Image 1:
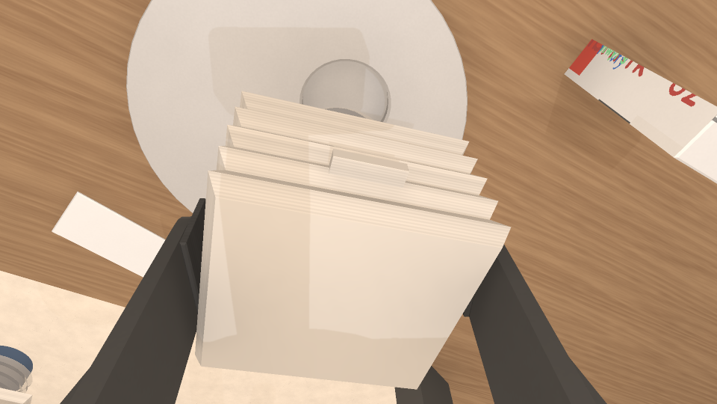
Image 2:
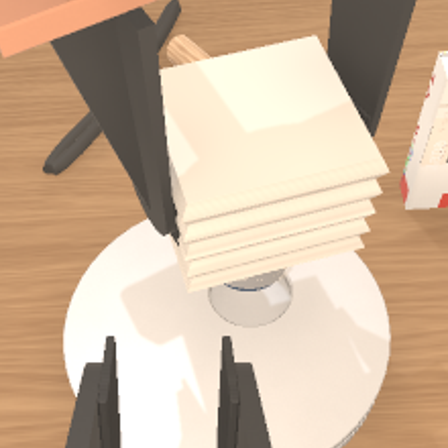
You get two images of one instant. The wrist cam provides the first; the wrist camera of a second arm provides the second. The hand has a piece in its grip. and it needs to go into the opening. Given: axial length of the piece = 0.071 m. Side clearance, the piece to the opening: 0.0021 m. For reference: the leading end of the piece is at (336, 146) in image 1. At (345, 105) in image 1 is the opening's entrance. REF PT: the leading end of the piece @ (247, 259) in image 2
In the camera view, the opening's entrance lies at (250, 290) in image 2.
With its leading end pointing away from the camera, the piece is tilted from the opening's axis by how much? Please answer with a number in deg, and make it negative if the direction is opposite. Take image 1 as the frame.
-3
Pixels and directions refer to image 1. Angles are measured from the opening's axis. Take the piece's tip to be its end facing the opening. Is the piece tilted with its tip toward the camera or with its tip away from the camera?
It's tilted 3° with its tip toward the camera.
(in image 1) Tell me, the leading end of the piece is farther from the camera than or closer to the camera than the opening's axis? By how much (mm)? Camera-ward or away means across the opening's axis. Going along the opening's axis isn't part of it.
farther, 3.5 mm
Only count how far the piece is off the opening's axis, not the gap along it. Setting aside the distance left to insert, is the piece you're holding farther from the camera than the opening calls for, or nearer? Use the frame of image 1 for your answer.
Farther
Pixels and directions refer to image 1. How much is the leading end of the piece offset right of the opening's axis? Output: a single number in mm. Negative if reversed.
-3.7
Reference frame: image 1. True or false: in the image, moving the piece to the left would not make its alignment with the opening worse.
False
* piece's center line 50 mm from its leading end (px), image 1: (336, 245)
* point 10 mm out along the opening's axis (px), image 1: (345, 115)
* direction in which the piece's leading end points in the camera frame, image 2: [0.03, 0.45, 0.89]
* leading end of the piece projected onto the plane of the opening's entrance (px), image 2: (247, 300)
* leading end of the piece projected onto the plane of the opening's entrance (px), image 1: (336, 114)
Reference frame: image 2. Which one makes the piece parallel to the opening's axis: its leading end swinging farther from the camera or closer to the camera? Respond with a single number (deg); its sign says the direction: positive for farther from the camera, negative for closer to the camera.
-2
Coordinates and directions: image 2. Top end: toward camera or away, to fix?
away
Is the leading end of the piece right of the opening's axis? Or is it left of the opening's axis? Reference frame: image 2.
left
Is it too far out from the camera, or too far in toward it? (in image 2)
Too far in toward the camera, 4.9 mm.
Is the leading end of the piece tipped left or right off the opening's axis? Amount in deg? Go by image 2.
left, 1°
